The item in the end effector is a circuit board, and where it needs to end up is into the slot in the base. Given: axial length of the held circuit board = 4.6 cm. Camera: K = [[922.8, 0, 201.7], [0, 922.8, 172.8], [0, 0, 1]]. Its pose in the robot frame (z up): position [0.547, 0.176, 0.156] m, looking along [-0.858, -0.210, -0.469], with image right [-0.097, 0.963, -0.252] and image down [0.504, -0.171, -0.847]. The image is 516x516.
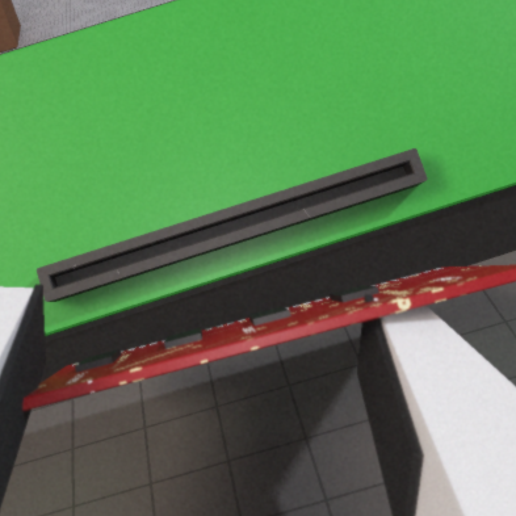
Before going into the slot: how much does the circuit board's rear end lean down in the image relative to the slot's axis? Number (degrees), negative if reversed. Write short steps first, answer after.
Leading end at (256, 320)
30 mm back along its center line: (268, 330)
If it were straight, that would be at (266, 321)
The difference has a component of 8.8 px down in the image
At about 6.92 px/mm, that's 8.8 / 6.92 = 1.3 mm
Its rear end leans asin(1.3 / 30) = 2° that way, so its leading end points up in the image
Answer: 2

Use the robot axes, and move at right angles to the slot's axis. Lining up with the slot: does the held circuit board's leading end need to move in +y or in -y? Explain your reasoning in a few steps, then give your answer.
Move right ≈ -4.2 mm, along [-0.09, 0.97, -0.24]
Move down in the image ≈ -17.6 mm, along [0.63, -0.14, -0.77]
y: -4.2 × 0.97 + -17.6 × -0.14 = -1.6 mm
Answer: -y

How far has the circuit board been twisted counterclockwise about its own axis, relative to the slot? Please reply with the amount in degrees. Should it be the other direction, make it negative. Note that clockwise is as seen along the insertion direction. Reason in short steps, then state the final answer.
Across its leading end, its midline runs from (75, 368) to (436, 273)
Matched to the slot, that would run from (78, 378) to (433, 263)
So it's rolled about 3° clockwise
Answer: -3

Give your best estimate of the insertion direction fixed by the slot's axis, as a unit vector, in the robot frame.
[-0.77, -0.22, -0.59]

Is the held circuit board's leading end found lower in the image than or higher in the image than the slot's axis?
lower

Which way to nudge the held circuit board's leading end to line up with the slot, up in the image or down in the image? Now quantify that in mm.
17.6 mm up

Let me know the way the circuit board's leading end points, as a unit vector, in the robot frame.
[-0.80, -0.22, -0.56]

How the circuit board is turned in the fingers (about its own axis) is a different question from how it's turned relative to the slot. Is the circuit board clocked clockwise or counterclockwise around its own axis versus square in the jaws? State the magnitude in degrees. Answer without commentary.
16° counterclockwise

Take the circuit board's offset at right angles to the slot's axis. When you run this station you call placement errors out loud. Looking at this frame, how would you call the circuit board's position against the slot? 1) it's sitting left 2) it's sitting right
2

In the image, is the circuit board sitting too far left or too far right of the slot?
Right

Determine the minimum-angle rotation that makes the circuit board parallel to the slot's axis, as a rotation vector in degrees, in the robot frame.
[1, -2, 0]
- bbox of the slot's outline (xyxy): [53, 162, 410, 286]

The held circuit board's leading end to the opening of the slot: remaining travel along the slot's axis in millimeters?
Can't tell exactly from nearly end-on: about 0 to 6 mm. A side view would settle it.
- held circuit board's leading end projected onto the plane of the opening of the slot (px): (256, 320)
